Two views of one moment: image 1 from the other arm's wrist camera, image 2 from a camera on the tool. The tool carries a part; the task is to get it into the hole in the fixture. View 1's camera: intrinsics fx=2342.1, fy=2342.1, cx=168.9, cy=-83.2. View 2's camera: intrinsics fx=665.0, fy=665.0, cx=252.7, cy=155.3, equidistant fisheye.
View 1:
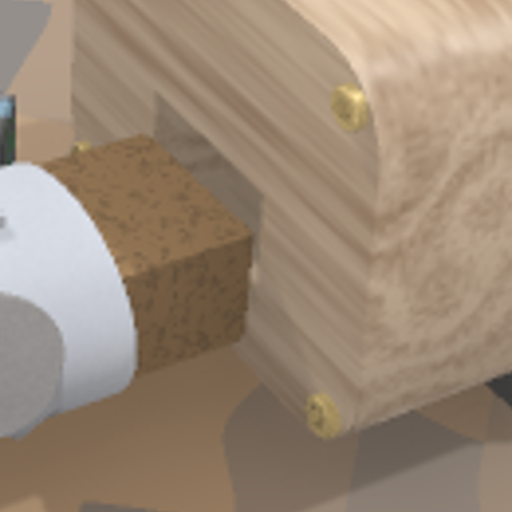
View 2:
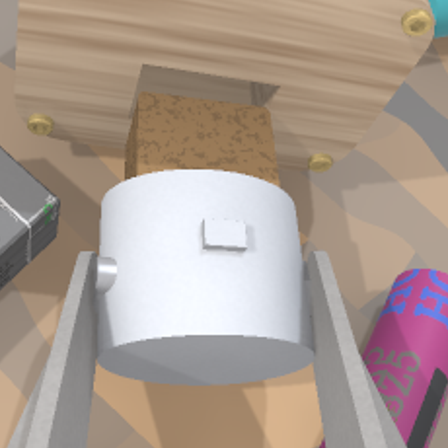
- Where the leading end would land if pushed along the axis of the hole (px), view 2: (195, 120)
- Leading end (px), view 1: (197, 233)
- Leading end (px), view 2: (195, 123)
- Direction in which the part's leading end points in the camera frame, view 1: [0.85, -0.21, 0.49]
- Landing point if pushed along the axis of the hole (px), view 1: (203, 230)
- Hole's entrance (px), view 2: (201, 102)
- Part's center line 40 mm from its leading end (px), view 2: (205, 319)
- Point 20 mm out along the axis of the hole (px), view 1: (63, 240)
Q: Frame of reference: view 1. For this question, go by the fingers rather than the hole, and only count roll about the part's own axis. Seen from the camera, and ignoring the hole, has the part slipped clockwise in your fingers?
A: Yes
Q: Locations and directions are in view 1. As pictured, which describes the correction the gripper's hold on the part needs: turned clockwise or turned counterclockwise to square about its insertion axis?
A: It needs to be turned counterclockwise.
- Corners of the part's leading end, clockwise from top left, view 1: (151, 136), (254, 233), (245, 333), (145, 232)
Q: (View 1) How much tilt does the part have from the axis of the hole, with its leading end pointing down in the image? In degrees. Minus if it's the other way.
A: 0
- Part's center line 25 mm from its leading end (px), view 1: (23, 289)
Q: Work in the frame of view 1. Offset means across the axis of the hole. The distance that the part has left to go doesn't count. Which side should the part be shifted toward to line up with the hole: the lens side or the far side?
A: the lens side
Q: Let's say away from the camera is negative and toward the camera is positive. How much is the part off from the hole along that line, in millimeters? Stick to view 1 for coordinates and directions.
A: -3.5 mm
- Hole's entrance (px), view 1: (205, 194)
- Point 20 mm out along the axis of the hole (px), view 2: (202, 194)
